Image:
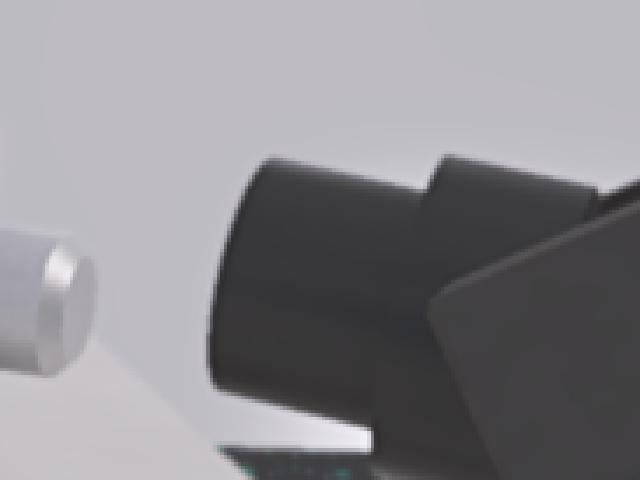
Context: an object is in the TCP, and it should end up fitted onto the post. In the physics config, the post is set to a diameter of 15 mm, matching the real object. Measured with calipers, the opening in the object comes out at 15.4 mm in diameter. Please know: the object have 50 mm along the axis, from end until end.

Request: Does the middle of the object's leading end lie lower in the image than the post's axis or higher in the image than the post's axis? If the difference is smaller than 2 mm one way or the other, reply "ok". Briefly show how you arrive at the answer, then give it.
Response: Leading end at [246, 273], post at [80, 308]
Gap along the axis ≈ 16.8 mm
Pushed straight on, it lands at [88, 251]
Its miss has a component of 57.5 px up in the image
Scale that way ≈ 9.77 px/mm
Offset = 57.5 / 9.77 = 5.9 mm
Answer: higher

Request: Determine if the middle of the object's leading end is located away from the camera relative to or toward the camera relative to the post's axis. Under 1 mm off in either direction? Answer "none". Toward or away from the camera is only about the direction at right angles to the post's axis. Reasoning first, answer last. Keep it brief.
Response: Leading end at [246, 273], post at [80, 308]
Gap along the axis ≈ 16.8 mm
Pushed straight on, it lands at [88, 251]
Its miss has a component of 0.4 px away from the camera
Scale that way ≈ 2.89 px/mm
Offset = 0.4 / 2.89 = 0.1 mm
Answer: none

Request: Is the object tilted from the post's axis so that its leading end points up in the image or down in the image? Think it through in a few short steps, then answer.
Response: Leading end at [246, 273]
10 mm back along its center line: [340, 296]
If it were straight, that would be at [342, 286]
The difference has a component of 9.7 px down in the image
At about 10.06 px/mm, that's 9.7 / 10.06 = 1.0 mm
Its rear end leans asin(1.0 / 10) = 6° that way, so its leading end points up in the image
Answer: up
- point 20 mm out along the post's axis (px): [268, 336]
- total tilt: 6°
